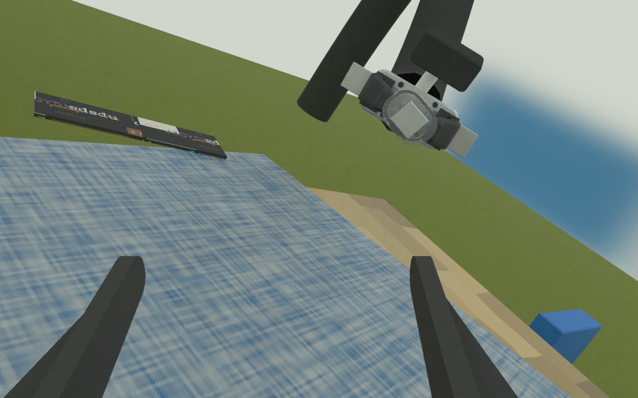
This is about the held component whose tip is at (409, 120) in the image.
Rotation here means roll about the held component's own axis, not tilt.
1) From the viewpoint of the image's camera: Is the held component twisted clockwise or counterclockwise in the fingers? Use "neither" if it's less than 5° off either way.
clockwise
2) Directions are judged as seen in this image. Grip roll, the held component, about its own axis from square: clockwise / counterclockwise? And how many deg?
clockwise, 18°
